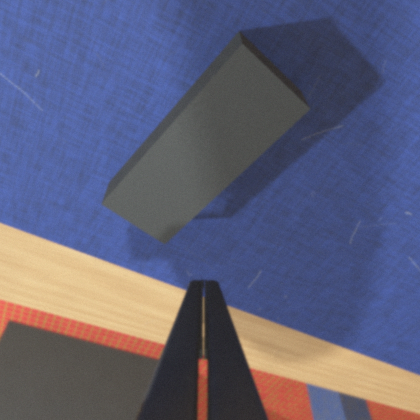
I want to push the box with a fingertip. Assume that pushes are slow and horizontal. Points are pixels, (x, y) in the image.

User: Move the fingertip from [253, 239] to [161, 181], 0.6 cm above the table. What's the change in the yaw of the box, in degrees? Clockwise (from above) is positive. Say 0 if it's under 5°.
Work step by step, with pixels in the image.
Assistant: In the image, it goes mostly left.
The center of mass is at [197, 149].
The push's line passes below the center of mass.
Pushing left, below the center of mass, turns it clockwise.
Answer: 24
